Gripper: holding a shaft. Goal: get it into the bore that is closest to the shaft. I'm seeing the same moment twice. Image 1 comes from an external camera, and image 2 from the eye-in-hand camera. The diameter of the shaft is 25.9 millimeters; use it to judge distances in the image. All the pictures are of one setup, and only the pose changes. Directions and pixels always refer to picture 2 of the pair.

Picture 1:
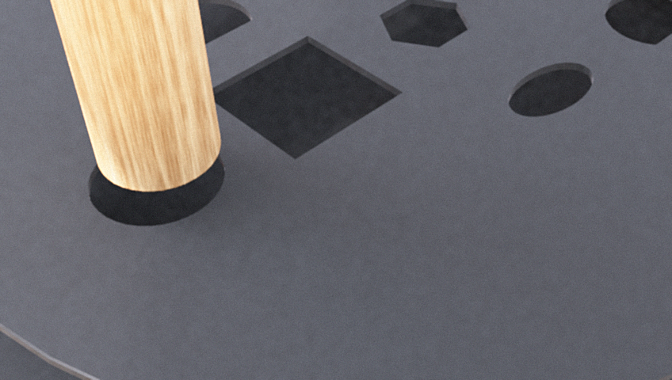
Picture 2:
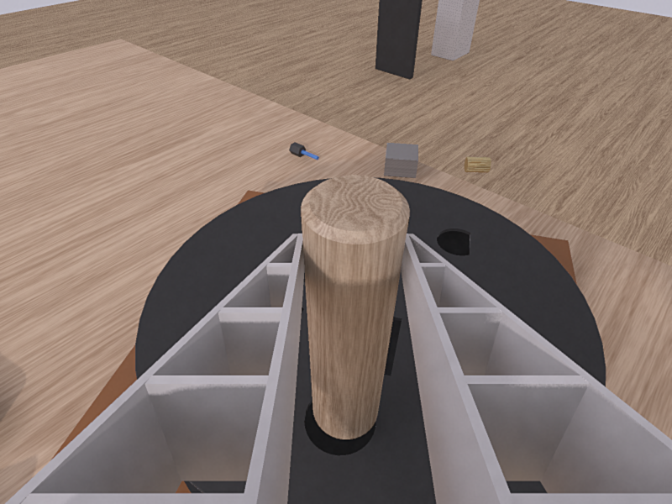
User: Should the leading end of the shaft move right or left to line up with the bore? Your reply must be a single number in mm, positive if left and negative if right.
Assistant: 2.1
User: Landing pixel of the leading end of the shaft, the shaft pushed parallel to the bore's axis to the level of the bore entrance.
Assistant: (345, 417)
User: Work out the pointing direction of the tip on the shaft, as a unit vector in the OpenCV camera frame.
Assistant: [-0.01, 0.72, 0.69]

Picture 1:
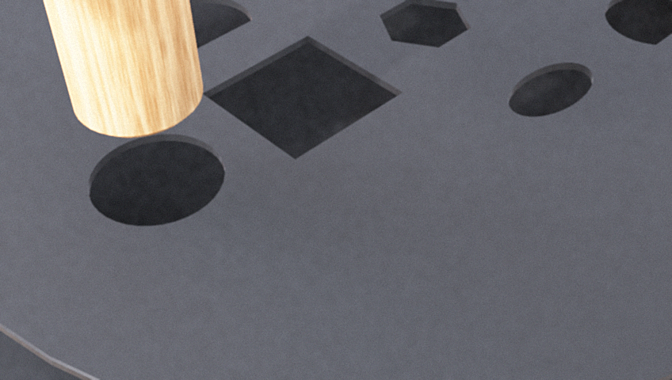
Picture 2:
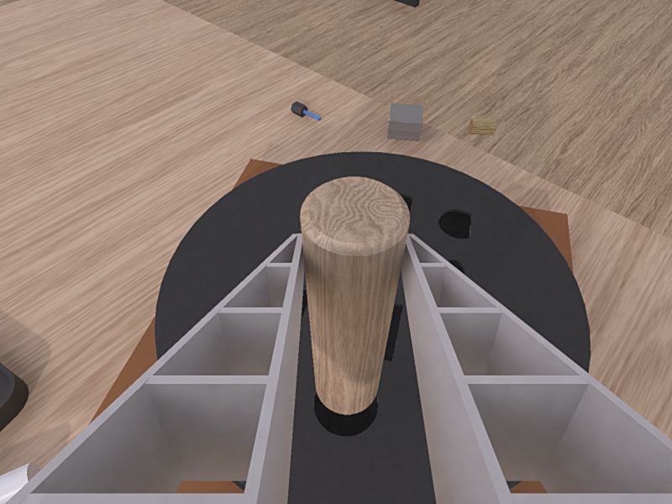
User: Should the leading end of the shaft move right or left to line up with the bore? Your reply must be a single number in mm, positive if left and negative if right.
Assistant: 0.0
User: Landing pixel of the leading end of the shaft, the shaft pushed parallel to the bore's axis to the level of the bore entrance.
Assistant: (345, 402)
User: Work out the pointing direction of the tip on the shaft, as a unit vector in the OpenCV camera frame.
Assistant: [0.00, 0.63, 0.77]

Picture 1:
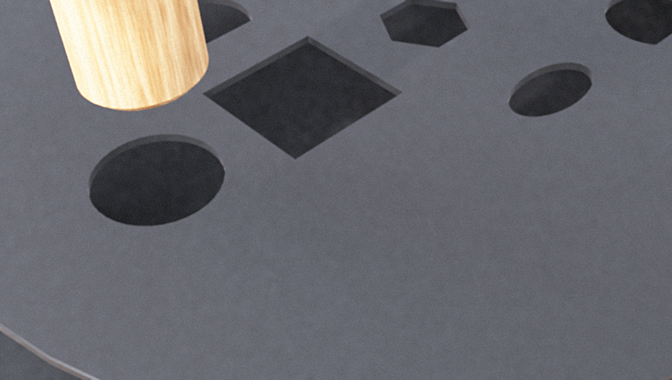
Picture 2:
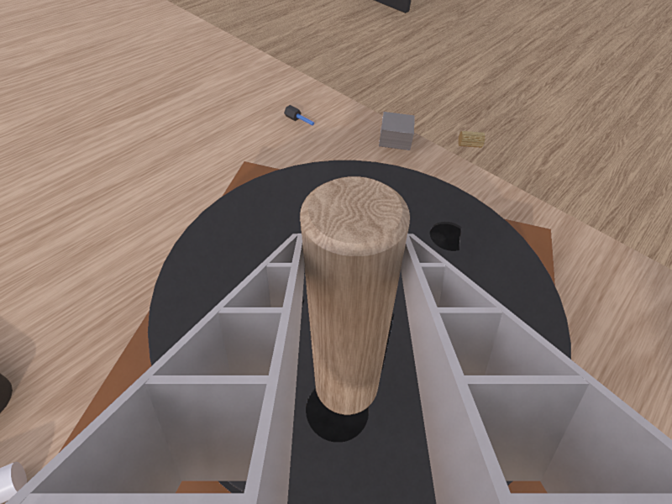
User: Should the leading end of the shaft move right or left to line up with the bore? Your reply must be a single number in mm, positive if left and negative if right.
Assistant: 2.1
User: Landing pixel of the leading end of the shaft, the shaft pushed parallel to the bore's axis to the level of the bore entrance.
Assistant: (342, 408)
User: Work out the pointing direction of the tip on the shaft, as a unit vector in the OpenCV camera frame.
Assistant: [0.00, 0.63, 0.77]

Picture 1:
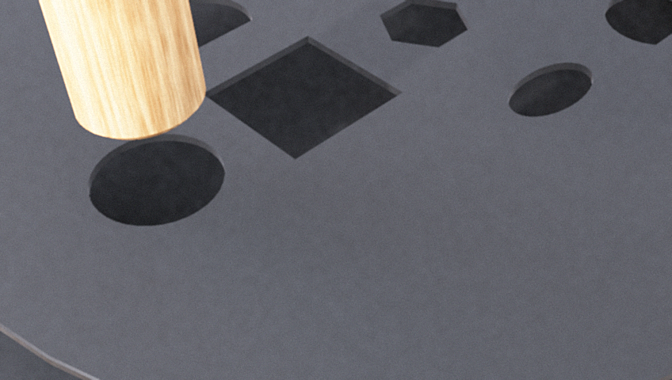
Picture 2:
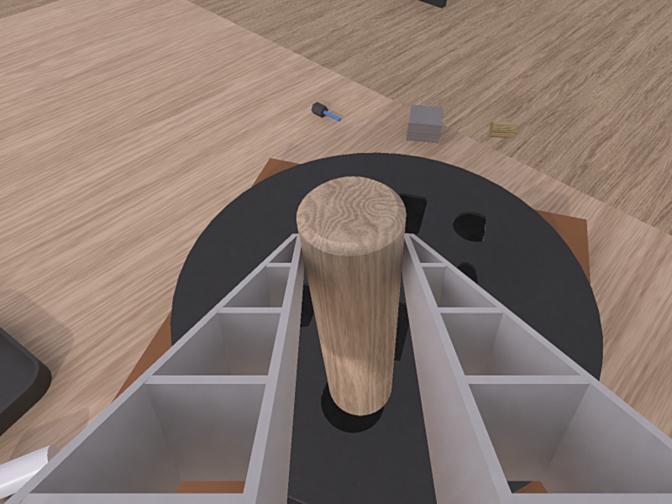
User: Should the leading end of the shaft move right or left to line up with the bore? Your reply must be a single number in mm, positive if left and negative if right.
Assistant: 3.1
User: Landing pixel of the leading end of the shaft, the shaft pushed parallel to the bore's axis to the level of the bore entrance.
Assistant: (359, 405)
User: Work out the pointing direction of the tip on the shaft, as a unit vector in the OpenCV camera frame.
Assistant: [0.07, 0.64, 0.77]

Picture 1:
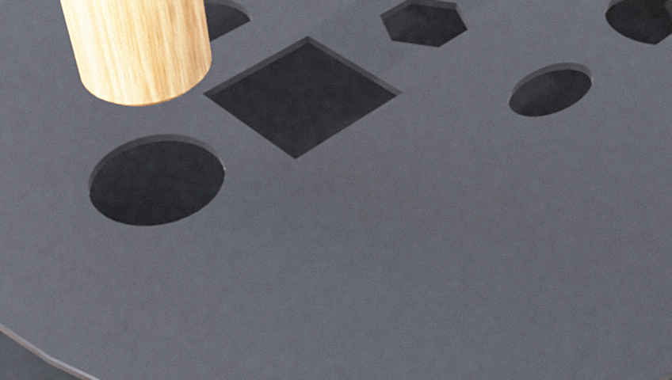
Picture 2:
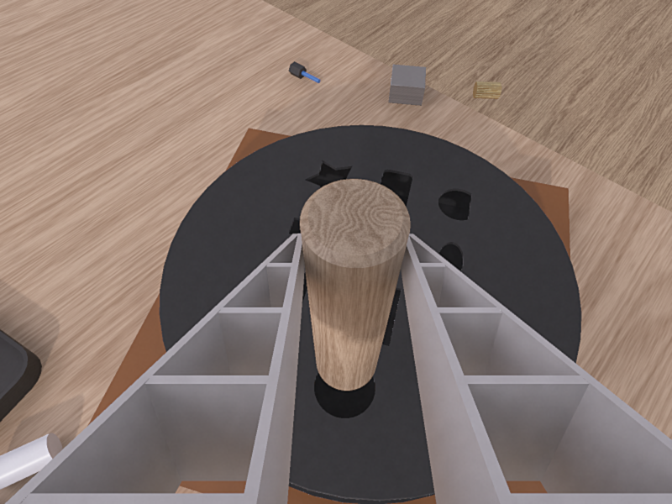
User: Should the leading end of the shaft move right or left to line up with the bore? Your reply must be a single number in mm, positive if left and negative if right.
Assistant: 0.0
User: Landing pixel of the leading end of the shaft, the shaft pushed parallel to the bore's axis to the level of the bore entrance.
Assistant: (345, 378)
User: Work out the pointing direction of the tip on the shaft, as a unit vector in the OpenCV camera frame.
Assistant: [0.00, 0.54, 0.84]
